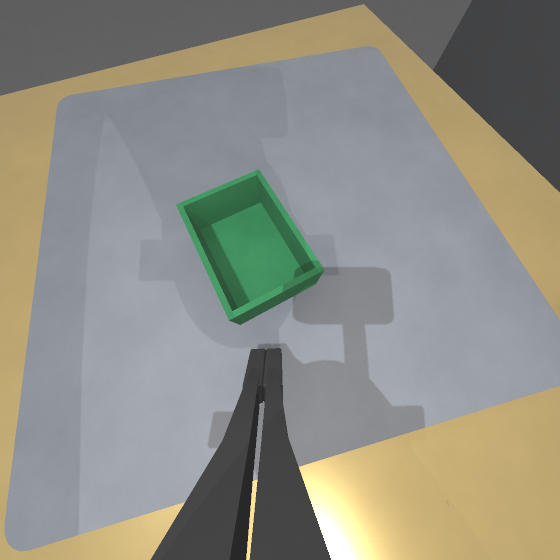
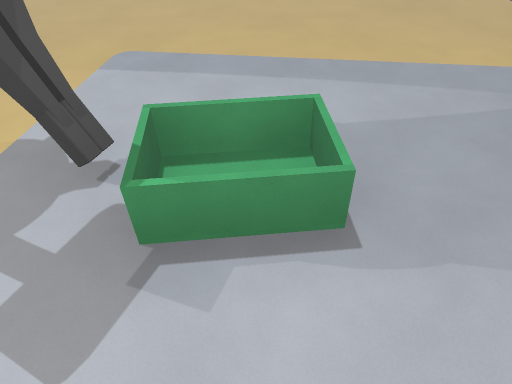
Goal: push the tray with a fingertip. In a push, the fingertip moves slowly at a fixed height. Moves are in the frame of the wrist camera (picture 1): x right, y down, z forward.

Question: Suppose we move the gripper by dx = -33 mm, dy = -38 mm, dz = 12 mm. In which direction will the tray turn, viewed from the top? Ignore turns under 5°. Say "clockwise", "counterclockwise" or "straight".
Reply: clockwise
